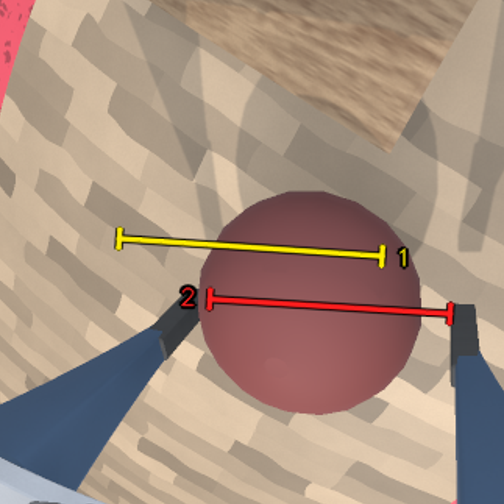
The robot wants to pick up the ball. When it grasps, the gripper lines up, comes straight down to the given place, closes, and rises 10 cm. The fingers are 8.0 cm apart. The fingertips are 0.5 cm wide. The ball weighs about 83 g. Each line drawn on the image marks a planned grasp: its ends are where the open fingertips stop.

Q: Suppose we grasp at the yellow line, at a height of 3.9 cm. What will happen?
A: A finger hits the ball on the way in.
